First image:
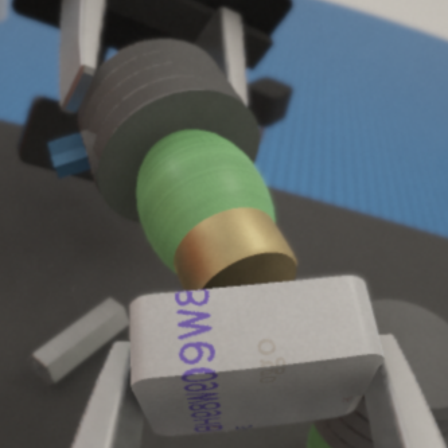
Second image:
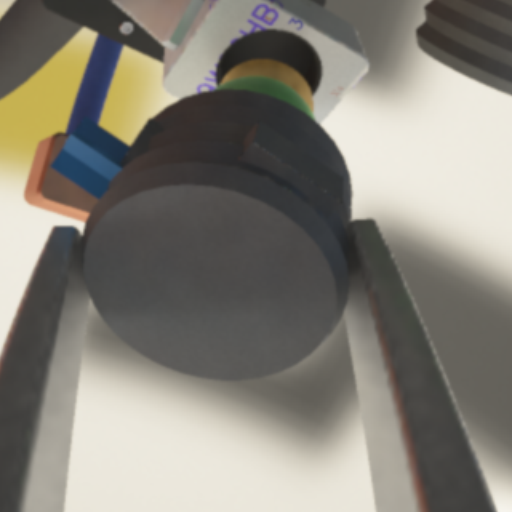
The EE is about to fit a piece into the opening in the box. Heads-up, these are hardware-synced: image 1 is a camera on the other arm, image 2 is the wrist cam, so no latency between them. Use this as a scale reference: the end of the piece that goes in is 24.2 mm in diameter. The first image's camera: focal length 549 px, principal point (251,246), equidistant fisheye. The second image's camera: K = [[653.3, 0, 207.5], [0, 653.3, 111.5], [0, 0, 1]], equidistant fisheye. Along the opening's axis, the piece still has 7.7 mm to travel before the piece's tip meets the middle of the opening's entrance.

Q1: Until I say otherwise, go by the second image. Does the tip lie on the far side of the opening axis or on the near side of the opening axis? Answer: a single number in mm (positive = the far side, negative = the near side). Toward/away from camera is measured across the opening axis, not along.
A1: +2.7
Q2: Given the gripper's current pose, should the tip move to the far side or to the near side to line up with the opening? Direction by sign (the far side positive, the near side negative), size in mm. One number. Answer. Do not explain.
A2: -2.7
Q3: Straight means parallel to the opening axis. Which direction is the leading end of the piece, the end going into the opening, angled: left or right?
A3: right
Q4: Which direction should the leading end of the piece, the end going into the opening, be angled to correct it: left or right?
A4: left
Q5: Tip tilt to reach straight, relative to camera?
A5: 14° toward the camera.
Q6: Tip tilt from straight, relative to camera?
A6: 14° away from the camera.
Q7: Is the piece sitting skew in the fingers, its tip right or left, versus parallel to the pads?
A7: right
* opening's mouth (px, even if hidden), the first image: (250,330)
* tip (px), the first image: (247,289)
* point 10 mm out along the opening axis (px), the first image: (244,288)
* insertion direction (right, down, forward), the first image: [0.12, 0.82, -0.56]
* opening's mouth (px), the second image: (269,75)
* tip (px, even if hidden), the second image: (265,103)
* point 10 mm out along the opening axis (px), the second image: (272,98)
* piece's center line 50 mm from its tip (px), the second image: (230,218)
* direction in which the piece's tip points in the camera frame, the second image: [0.20, -0.43, 0.88]
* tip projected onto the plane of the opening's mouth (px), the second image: (262,85)
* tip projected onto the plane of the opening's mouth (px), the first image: (252,322)
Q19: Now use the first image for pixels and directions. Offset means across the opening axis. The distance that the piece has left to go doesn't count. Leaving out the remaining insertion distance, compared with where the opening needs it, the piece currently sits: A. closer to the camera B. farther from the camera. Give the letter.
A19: A
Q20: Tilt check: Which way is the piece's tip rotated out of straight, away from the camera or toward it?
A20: The tip is rotated 2° toward the camera.
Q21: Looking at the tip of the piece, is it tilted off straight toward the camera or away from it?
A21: Toward
